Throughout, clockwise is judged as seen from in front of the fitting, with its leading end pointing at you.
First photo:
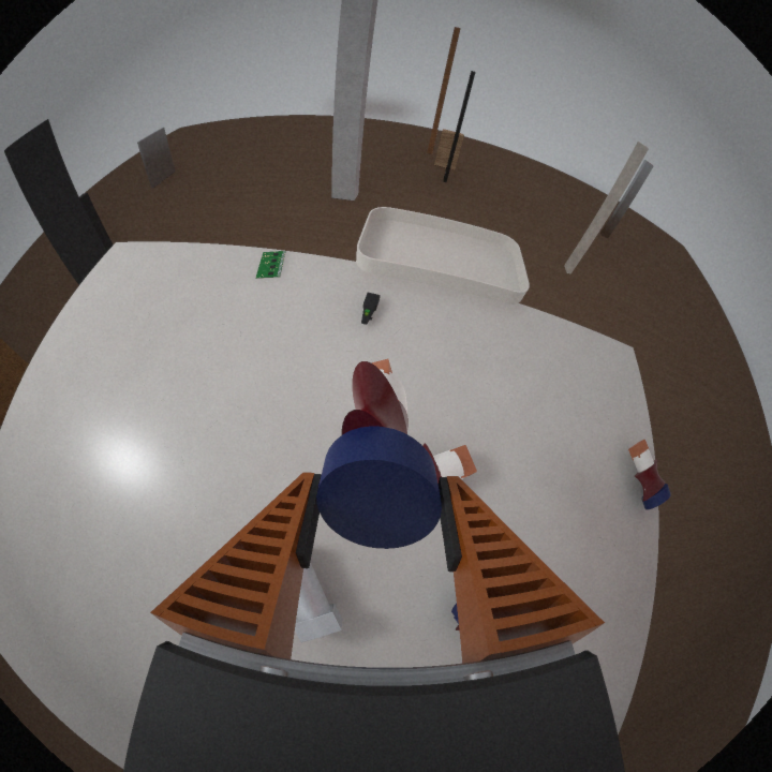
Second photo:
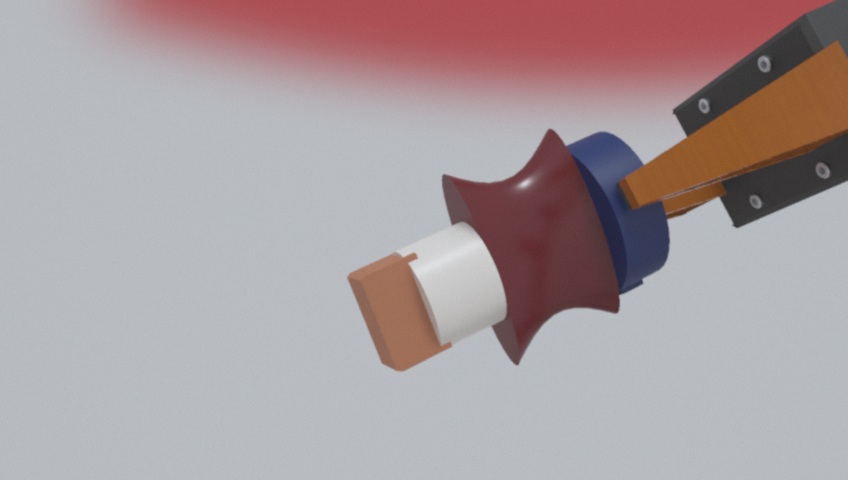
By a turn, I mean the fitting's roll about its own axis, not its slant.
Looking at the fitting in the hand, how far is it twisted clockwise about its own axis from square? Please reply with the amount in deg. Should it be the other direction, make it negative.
16
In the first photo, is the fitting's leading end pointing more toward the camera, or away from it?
Away
